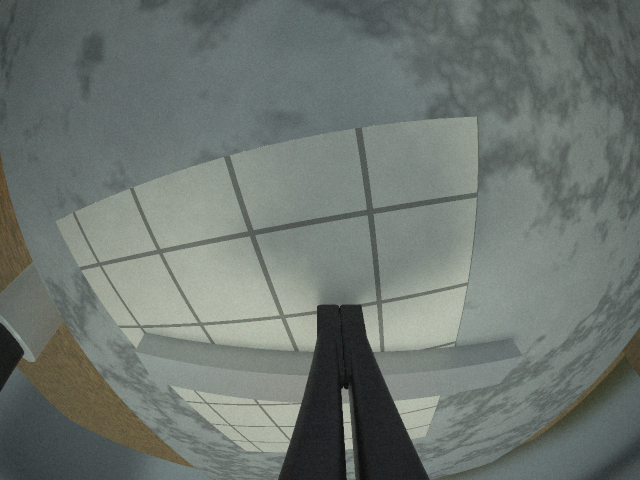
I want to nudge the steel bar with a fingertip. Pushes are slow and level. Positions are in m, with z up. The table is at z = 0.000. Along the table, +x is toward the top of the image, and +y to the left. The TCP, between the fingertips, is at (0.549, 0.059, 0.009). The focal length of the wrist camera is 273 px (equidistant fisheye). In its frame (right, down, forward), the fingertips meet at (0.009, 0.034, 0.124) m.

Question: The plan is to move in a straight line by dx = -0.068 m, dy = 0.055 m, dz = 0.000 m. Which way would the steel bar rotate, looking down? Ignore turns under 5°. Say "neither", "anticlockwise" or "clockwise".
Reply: anticlockwise
